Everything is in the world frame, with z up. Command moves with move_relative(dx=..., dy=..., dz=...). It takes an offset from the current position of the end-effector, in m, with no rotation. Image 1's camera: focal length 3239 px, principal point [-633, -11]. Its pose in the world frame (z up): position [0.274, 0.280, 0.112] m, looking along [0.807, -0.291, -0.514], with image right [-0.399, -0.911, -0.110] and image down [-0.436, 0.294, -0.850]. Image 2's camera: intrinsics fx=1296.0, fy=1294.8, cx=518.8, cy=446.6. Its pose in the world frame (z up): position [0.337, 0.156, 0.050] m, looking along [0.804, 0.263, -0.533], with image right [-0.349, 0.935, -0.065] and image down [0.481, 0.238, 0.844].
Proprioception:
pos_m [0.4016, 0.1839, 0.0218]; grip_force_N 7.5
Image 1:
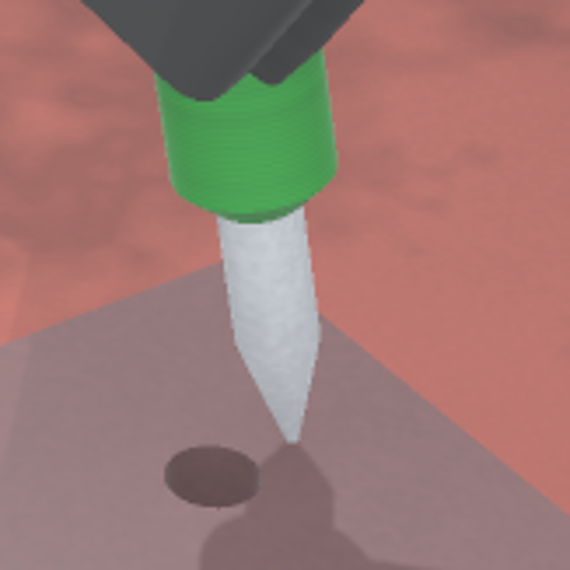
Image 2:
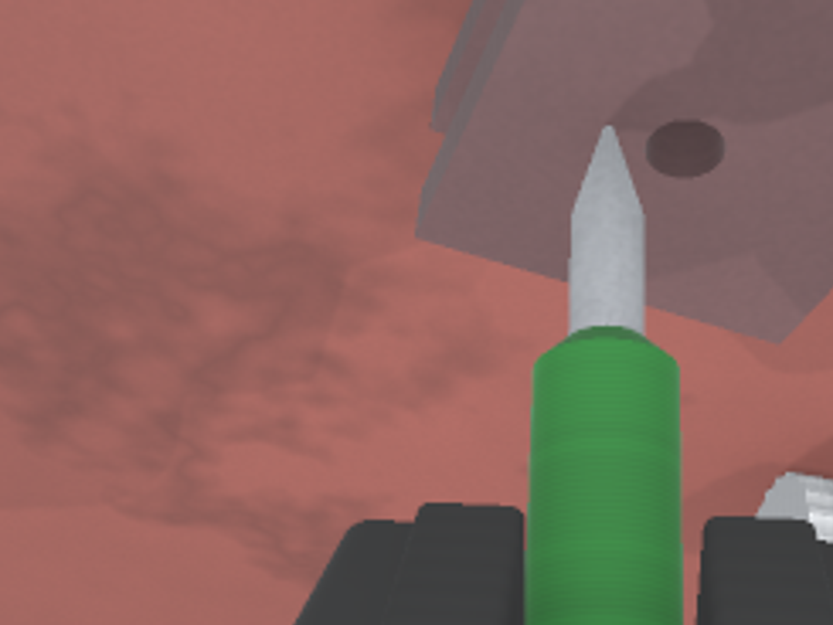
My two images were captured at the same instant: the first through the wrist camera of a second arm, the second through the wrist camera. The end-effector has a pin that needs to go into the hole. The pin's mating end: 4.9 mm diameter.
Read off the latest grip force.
7.5 N
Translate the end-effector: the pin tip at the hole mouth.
move_relative(dx=-0.0002, dy=0.0058, dz=-0.0002)
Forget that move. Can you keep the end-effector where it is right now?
move_relative(dx=0.0000, dy=0.0000, dz=0.0000)
